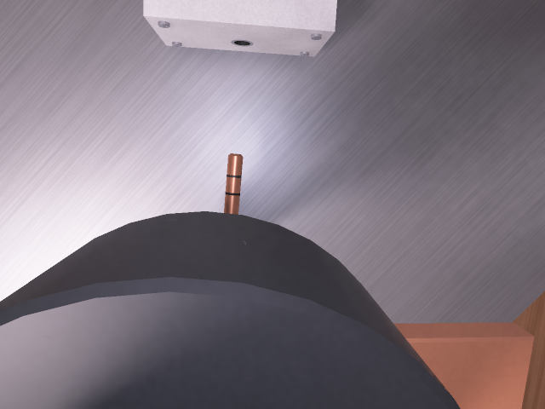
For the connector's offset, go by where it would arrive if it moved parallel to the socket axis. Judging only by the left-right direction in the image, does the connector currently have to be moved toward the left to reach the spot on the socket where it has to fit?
No
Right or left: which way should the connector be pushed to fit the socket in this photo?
It should be pushed to the right.
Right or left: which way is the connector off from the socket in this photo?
It's off to the left.
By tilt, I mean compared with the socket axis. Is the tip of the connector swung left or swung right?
It's swung right.
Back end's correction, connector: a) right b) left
a
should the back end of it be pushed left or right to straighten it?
right
